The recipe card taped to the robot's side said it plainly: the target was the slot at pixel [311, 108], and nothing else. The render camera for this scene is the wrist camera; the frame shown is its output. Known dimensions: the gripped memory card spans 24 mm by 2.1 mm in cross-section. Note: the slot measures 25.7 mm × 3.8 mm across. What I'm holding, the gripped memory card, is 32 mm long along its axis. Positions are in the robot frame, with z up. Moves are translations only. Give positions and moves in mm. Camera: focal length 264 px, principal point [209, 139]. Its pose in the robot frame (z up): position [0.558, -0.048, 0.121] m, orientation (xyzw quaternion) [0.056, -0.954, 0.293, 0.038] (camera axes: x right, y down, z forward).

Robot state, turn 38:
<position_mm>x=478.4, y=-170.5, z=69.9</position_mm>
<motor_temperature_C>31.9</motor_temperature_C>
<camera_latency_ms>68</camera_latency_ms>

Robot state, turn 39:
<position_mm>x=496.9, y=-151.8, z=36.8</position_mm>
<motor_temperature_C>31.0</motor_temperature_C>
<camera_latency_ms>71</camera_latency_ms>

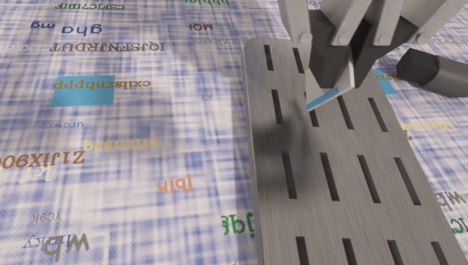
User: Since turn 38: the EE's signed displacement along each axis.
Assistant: x=18.5, y=18.7, z=-33.1
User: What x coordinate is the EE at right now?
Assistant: 496.9
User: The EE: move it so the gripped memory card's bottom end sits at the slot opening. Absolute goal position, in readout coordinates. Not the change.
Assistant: x=492.2, y=-146.0, z=29.3
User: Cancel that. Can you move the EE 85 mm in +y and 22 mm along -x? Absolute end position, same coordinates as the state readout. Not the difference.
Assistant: x=474.9, y=-66.8, z=36.8
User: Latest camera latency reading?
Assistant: 71 ms
